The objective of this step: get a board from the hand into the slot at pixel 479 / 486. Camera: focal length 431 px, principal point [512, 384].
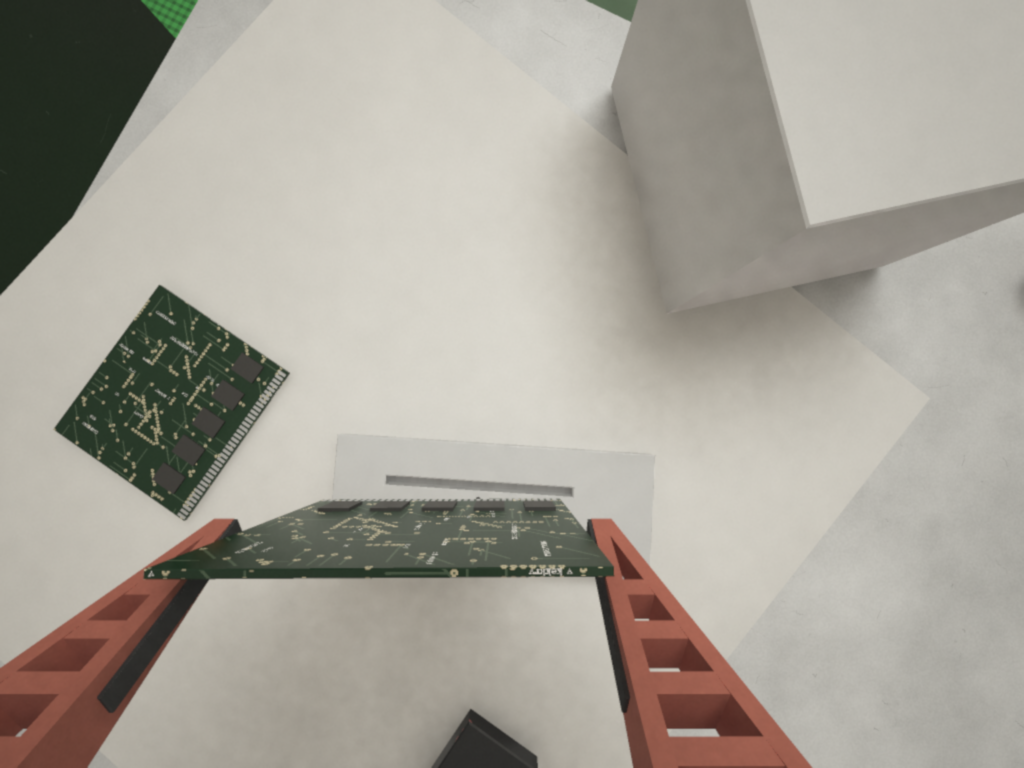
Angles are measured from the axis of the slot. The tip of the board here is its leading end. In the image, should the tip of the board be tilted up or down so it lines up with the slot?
up
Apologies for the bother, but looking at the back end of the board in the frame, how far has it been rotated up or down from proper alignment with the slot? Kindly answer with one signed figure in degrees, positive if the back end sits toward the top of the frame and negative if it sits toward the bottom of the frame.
+3°
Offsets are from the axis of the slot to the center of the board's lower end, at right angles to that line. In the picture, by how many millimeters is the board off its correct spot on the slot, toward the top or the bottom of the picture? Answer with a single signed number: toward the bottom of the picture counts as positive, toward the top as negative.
-2.4 mm
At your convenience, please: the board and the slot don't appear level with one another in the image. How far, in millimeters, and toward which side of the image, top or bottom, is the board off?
Toward the top, 2.4 mm
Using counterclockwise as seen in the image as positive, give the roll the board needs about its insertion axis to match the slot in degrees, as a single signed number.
-4
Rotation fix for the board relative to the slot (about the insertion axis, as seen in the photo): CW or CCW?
CW
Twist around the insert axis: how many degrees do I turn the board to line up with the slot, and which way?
4°, clockwise
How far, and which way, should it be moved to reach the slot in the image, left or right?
8.8 mm right
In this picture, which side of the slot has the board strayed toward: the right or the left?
It has strayed toward the left.
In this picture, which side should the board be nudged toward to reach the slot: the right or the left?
It should be nudged toward the right.
